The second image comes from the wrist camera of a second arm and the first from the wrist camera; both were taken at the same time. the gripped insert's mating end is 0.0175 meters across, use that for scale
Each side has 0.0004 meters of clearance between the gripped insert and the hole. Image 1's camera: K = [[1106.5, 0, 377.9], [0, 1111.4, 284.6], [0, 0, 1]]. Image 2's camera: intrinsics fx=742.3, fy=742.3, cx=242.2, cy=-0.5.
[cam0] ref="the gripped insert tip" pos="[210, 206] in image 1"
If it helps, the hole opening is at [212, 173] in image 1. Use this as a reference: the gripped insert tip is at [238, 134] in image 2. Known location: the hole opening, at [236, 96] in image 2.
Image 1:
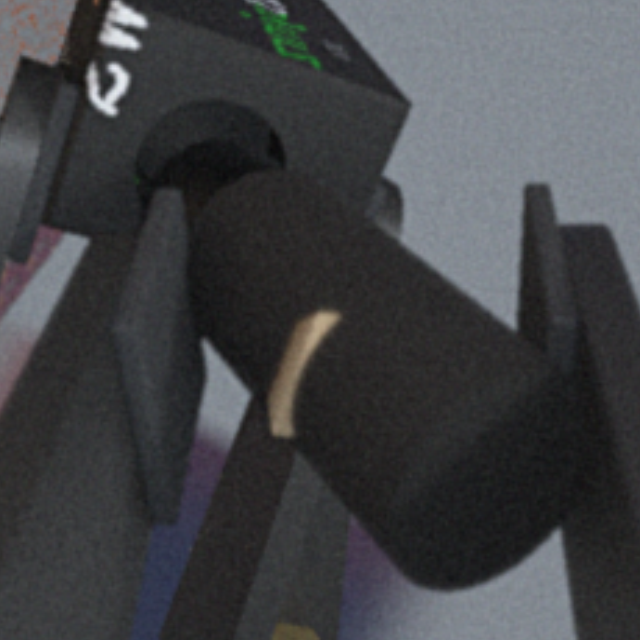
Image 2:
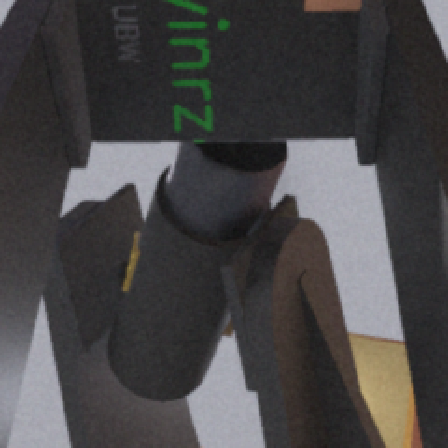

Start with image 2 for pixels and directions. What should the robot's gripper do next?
Tilt the gripped insert's tail end 17 degrees to the right and 5 degrees nearer to the camera, pivoting on its tip. Shift the gripped insert 2.1 mm further from the camera. Then guide it straight in.
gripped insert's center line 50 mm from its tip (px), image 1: [453, 441]
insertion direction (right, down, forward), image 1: [-0.23, -0.44, 0.87]
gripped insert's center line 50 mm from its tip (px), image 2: [166, 330]
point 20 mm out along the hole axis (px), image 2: [239, 196]
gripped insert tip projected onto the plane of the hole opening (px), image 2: [237, 103]
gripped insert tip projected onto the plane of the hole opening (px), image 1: [205, 188]

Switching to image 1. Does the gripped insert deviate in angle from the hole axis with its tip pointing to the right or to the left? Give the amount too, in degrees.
left, 17 degrees

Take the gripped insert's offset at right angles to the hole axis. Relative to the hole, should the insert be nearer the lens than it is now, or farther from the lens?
Nearer
